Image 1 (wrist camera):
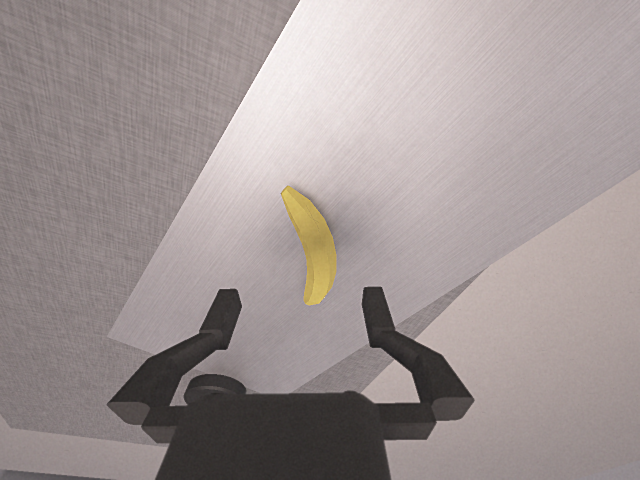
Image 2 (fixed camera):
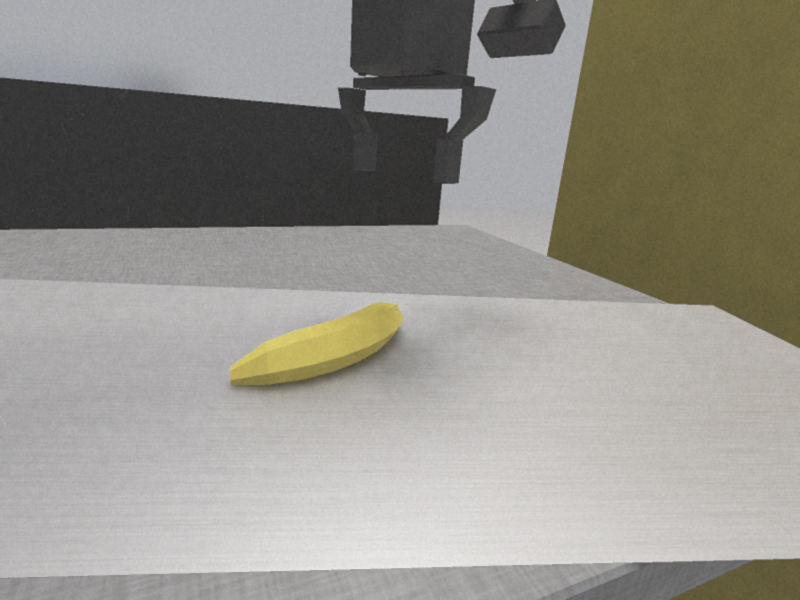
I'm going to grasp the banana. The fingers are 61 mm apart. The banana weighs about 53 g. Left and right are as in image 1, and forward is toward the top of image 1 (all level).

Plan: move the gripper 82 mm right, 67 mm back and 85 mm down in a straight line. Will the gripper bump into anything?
No.
